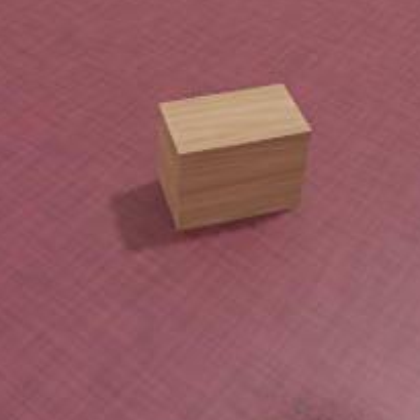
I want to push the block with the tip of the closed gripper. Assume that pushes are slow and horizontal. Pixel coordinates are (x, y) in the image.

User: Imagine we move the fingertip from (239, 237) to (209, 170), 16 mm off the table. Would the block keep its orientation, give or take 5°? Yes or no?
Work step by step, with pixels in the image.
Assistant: In the image, it goes mostly up.
The center of mass is at (230, 156). Projected to the push's height, it's at (229, 171).
The push's line passes left of the center of mass.
Pushing up, left of the center of mass, turns it clockwise.
Answer: No
